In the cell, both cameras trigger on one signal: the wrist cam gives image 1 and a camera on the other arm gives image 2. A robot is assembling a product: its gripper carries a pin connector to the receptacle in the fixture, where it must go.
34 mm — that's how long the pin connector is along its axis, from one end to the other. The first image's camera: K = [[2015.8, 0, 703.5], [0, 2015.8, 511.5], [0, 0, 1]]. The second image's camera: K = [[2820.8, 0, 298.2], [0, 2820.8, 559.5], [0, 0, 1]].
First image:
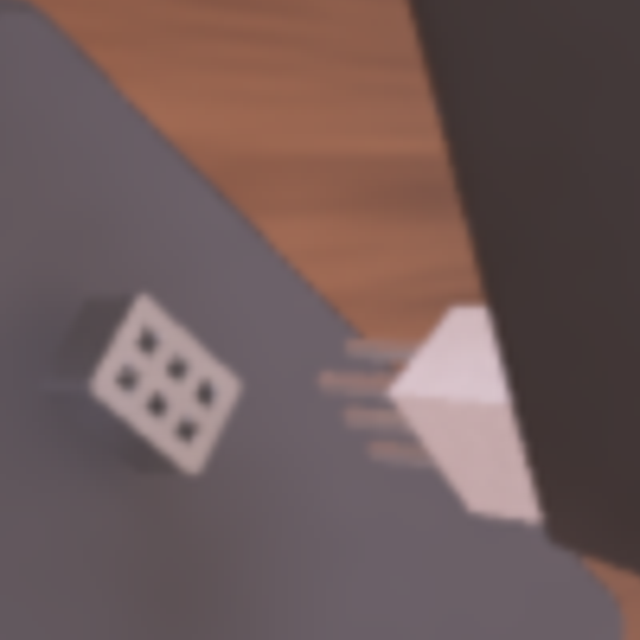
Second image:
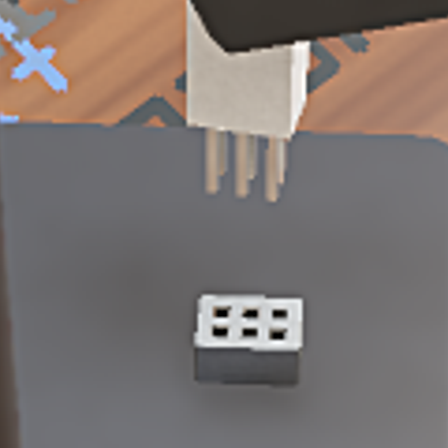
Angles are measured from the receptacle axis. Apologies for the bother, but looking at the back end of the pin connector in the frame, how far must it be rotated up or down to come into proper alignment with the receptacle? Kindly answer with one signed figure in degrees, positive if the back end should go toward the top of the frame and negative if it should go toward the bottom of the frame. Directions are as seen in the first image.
+3.7°
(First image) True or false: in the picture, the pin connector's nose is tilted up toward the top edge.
True
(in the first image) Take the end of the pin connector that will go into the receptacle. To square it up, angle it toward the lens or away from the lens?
Toward the lens
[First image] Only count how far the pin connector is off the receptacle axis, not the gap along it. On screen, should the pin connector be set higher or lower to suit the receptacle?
higher
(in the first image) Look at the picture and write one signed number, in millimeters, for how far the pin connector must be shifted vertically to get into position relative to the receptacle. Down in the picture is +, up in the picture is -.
-0.6 mm
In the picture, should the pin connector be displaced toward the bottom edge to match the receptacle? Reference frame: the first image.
No
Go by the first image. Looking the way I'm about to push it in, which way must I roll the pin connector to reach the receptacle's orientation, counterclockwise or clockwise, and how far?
Counterclockwise, 9.9°.
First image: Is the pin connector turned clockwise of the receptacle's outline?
Yes.
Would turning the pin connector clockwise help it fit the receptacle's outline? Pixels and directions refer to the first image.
No.
